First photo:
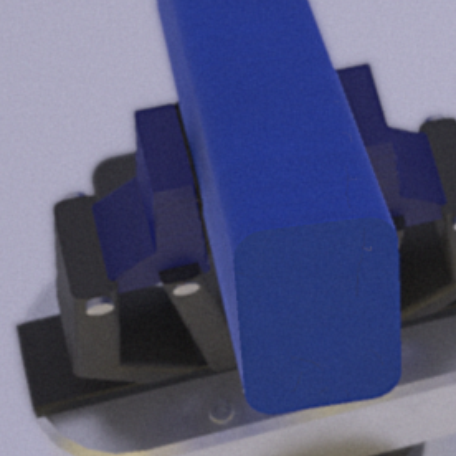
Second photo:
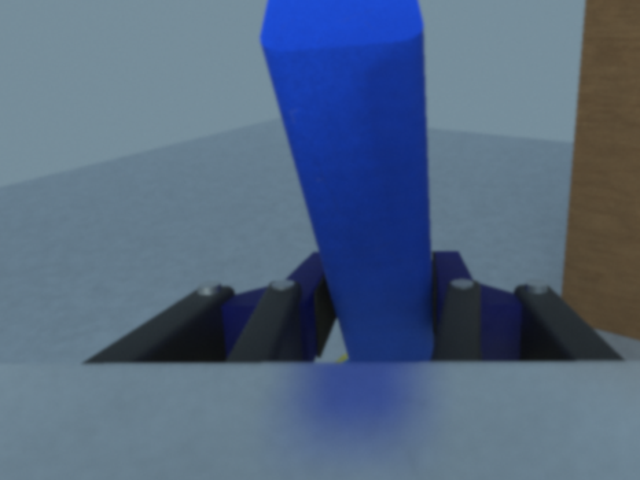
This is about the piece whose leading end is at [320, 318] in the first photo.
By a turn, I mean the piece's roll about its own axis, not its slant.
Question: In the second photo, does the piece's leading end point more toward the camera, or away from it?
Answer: Away
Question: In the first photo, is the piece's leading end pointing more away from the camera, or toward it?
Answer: Toward
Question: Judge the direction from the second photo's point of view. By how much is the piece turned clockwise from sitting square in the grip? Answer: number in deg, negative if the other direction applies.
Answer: -6
